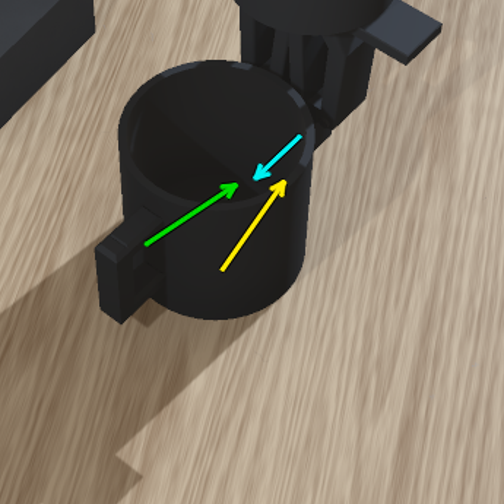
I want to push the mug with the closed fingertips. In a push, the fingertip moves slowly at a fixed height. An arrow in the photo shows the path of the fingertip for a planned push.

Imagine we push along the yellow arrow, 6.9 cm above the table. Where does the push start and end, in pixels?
From (222, 269) to (283, 182)

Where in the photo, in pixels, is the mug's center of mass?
(206, 208)

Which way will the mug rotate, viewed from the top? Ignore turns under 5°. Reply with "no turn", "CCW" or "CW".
CCW
